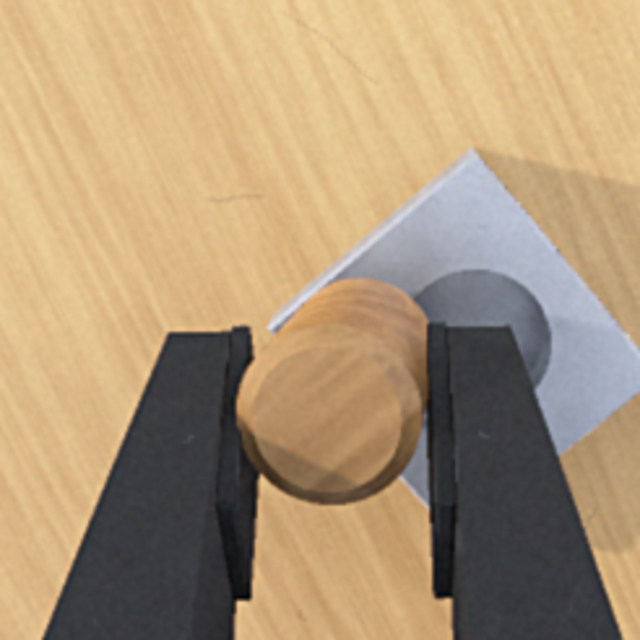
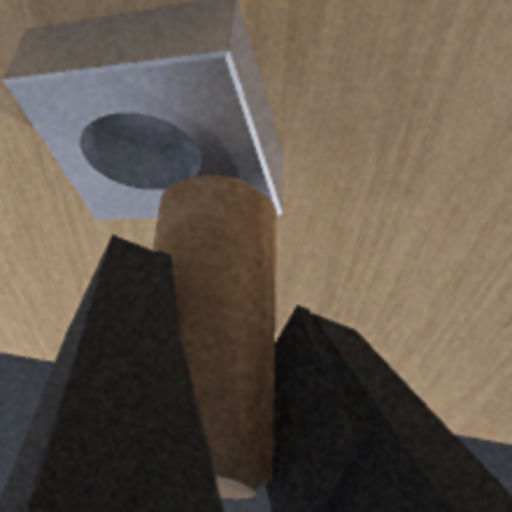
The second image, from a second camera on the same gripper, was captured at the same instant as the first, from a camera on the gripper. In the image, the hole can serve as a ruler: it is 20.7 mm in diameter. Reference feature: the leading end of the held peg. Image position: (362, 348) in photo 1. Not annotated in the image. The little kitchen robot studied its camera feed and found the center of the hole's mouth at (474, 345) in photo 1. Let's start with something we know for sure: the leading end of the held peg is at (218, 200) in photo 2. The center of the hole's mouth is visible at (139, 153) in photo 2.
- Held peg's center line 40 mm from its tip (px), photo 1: (328, 417)
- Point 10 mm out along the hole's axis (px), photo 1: (477, 361)
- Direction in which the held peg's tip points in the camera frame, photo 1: [0.09, -0.20, 0.98]
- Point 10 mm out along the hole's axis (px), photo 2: (128, 203)
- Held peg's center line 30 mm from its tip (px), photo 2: (201, 387)
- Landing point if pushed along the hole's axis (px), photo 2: (219, 185)
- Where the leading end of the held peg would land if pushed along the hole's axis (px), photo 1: (363, 343)
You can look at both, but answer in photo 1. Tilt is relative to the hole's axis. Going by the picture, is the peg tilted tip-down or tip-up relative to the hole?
tip-down
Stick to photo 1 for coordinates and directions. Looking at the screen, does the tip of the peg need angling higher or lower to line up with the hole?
Higher
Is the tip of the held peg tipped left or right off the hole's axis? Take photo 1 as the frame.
Right
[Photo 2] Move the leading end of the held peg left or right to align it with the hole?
Left
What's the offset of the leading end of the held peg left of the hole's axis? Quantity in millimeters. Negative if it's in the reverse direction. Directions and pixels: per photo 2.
-14.2
